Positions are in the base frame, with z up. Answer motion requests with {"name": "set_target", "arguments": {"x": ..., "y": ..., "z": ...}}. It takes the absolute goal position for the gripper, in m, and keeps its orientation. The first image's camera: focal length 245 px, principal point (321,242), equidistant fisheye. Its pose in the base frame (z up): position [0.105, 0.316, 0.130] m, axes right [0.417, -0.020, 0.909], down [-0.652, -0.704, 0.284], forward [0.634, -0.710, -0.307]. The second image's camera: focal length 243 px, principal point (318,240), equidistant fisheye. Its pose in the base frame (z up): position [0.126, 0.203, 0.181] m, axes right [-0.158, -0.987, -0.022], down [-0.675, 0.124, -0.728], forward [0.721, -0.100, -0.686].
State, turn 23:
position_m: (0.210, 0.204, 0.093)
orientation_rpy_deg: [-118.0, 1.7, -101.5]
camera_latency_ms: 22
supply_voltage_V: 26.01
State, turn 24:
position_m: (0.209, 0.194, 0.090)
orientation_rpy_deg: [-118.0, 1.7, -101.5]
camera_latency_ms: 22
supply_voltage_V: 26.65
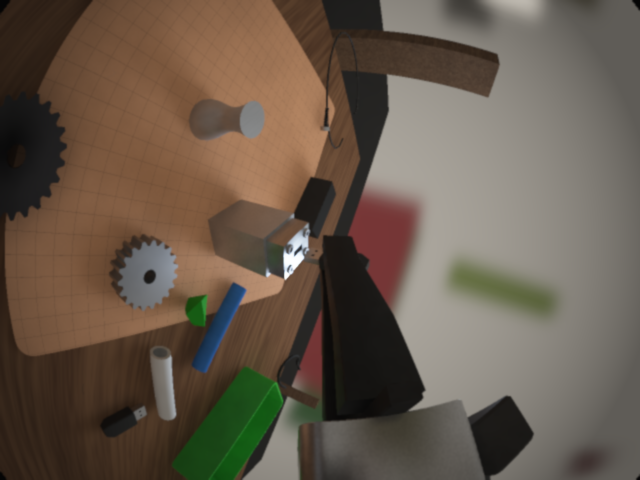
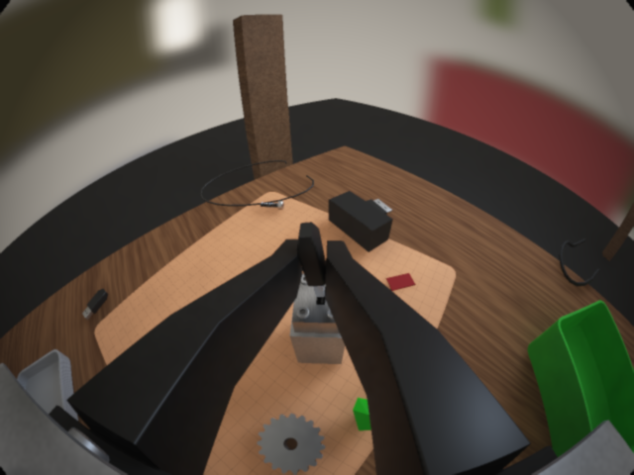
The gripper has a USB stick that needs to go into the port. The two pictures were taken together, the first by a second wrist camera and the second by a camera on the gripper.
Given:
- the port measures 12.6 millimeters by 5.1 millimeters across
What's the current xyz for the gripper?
(0.209, 0.194, 0.090)
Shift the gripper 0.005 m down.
{"name": "set_target", "arguments": {"x": 0.209, "y": 0.194, "z": 0.085}}
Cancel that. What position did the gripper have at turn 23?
(0.210, 0.204, 0.093)
